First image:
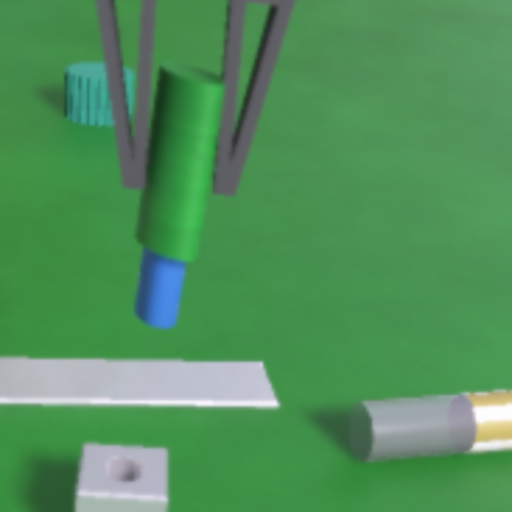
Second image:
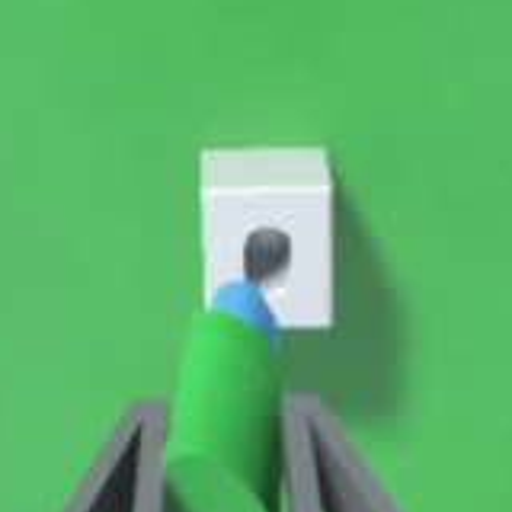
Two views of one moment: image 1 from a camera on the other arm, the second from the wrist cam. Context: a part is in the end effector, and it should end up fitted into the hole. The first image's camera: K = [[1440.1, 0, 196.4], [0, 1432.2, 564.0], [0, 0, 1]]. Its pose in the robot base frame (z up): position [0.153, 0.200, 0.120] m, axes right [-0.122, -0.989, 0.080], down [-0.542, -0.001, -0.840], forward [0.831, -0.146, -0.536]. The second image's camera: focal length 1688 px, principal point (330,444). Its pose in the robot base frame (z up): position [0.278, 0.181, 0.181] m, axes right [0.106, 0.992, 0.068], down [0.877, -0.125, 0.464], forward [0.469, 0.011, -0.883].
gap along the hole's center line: 27.5 mm

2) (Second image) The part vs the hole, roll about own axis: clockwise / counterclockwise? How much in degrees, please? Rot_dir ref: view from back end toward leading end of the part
counterclockwise, 28.3°

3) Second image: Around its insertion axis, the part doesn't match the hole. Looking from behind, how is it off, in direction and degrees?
Counter-clockwise by 28.3°
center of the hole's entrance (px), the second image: (268,261)
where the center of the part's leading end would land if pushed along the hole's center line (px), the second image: (239,208)
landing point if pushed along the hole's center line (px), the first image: (142,489)

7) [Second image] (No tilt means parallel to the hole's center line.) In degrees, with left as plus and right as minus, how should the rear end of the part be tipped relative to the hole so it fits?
-5.0°

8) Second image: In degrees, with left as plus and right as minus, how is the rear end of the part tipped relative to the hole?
+5.0°

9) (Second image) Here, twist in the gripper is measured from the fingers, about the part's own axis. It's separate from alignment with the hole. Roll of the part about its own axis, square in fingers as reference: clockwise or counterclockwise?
counterclockwise
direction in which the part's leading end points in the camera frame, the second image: [0.01, -0.52, 0.85]
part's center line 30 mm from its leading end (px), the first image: (188,99)

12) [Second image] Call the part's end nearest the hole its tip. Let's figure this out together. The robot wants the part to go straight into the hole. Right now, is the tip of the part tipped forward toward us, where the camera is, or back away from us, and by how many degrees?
Forward toward us, 3.6 degrees.
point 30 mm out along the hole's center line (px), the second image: (280,383)
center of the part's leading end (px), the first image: (154,318)

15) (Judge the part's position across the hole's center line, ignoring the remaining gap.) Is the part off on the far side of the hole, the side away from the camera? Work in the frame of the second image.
No

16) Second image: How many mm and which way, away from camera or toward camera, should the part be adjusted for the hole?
6.0 mm away from the camera.

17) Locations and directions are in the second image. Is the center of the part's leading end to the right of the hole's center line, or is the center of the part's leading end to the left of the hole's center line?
left

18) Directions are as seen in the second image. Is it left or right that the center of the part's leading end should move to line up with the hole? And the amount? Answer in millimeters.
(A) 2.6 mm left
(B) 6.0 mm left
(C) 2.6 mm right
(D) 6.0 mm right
C
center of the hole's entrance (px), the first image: (123,469)
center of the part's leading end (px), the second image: (245,313)
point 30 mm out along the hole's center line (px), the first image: (135,284)

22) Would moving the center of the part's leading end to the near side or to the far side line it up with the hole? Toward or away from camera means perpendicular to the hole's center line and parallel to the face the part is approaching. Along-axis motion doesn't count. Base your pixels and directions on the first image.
far side

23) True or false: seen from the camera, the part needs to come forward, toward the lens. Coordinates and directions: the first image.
False

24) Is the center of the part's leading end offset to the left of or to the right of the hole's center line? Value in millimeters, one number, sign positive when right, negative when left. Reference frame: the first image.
3.0

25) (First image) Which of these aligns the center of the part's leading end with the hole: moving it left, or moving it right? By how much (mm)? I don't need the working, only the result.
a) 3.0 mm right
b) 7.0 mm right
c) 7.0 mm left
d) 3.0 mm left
d
